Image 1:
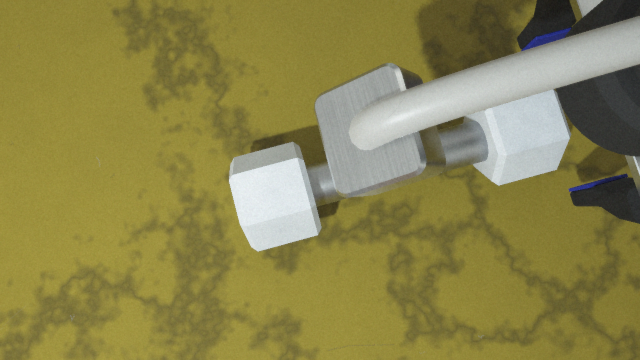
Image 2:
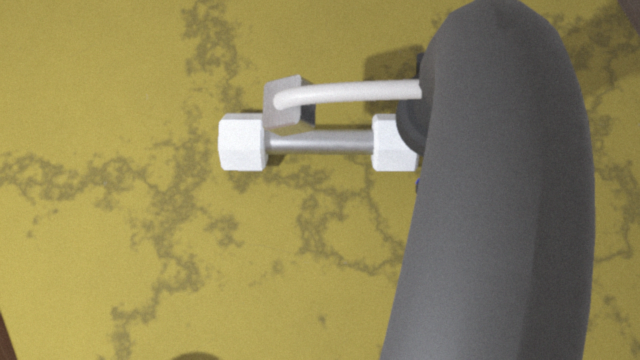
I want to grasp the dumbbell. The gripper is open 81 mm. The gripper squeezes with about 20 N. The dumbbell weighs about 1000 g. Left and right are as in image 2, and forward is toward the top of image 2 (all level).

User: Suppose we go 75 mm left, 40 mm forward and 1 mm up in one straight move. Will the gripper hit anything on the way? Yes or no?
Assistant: Yes
